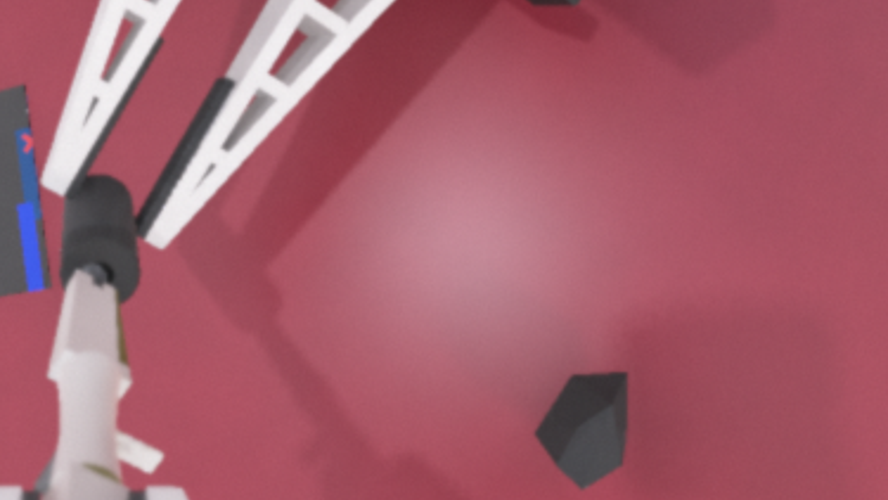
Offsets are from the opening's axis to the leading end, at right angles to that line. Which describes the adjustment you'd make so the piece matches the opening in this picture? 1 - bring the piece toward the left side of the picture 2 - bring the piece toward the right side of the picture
2
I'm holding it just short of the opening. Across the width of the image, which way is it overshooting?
To the left.
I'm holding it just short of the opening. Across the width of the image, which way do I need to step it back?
To the right.
